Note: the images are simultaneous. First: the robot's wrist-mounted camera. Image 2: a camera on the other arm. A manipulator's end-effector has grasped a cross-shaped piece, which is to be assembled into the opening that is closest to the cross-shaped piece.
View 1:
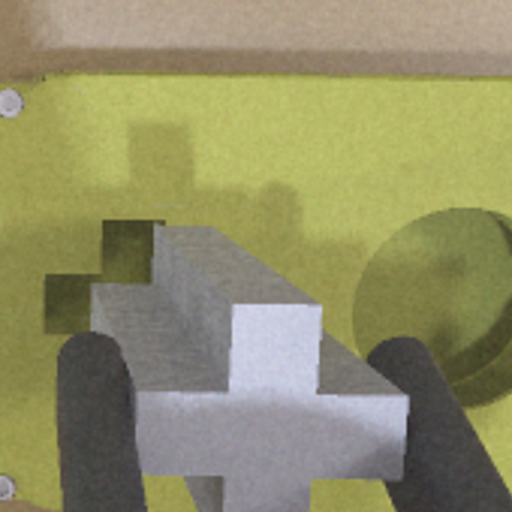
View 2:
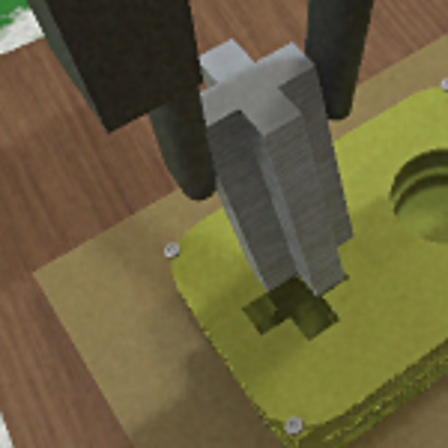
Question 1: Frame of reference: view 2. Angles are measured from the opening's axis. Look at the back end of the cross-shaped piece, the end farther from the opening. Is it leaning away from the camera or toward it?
Away
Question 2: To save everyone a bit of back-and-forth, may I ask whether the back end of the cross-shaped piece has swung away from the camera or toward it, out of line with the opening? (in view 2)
Away
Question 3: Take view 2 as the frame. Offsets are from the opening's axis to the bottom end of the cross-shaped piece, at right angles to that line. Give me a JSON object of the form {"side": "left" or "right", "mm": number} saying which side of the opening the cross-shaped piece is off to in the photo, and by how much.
{"side": "right", "mm": 6}
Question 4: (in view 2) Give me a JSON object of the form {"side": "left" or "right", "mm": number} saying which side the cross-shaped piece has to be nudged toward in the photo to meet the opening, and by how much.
{"side": "left", "mm": 6}
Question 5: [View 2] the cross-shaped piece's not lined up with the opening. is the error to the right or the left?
to the right
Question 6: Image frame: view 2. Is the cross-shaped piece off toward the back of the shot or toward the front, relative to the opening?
Toward the back
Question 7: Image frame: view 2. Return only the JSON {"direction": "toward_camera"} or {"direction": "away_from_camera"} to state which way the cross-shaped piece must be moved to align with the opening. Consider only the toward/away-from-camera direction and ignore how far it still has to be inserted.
{"direction": "toward_camera"}
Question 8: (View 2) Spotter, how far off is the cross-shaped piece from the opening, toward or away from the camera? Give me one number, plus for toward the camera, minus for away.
-4 mm
